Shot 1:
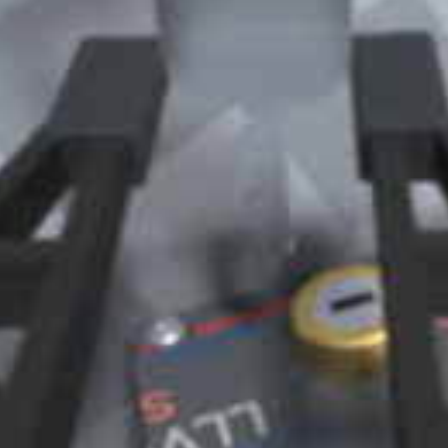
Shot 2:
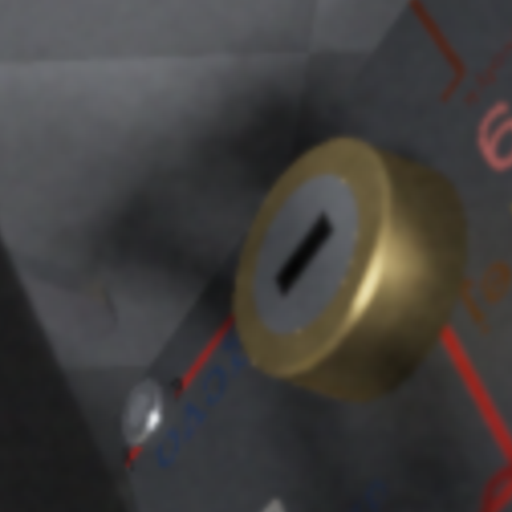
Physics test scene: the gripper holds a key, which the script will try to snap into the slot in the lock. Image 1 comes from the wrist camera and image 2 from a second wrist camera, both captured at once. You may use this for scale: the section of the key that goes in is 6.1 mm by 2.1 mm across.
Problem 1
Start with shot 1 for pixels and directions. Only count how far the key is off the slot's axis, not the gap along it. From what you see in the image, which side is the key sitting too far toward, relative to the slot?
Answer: The left

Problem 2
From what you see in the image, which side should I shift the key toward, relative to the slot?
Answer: The right

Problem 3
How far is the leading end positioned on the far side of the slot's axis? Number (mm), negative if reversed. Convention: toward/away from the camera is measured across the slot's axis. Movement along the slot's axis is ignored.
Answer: -2

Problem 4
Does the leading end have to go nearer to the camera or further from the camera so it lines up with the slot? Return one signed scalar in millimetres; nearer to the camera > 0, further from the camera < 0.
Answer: -2

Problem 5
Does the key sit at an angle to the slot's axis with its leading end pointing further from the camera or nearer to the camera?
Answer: Further

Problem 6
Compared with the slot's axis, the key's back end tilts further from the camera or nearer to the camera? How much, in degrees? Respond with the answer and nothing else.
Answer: Nearer, 8°

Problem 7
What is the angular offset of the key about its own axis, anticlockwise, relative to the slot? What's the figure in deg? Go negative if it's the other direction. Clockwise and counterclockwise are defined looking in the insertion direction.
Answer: -16

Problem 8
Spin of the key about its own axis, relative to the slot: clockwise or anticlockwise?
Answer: Clockwise

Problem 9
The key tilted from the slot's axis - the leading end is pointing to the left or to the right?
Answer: Left

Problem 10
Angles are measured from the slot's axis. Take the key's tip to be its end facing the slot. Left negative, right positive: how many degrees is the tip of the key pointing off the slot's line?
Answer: -6°
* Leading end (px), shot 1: (268, 266)
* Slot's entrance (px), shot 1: (352, 302)
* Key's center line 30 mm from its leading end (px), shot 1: (258, 80)
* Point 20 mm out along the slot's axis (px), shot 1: (334, 183)
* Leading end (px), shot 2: (108, 323)
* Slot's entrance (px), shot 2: (304, 254)
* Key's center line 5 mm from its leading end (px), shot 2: (55, 305)
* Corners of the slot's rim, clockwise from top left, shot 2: (324, 209), (335, 230), (284, 299), (274, 277)
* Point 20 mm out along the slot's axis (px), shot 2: (64, 165)
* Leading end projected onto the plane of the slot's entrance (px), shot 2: (224, 364)
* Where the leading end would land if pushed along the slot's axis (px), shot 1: (280, 324)

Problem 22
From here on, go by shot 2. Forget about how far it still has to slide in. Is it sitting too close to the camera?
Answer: No

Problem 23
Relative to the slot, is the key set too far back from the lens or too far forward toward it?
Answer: Too far back from the lens, 5 mm.

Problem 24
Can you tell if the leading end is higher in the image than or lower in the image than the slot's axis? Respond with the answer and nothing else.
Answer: Lower

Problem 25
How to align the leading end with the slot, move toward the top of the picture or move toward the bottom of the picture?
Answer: Up
